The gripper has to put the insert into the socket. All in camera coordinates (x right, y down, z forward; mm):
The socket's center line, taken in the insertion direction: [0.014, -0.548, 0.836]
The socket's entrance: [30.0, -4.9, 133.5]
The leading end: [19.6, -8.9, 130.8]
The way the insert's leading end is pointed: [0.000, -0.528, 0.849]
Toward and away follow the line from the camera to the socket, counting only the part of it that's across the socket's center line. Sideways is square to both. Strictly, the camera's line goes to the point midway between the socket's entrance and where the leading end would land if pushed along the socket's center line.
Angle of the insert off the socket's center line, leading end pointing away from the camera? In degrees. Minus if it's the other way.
1
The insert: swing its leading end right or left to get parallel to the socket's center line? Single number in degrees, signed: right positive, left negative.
1
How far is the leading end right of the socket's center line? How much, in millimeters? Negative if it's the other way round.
-8
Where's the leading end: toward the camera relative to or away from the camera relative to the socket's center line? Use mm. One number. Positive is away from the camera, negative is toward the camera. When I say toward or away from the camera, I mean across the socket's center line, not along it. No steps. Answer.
-8
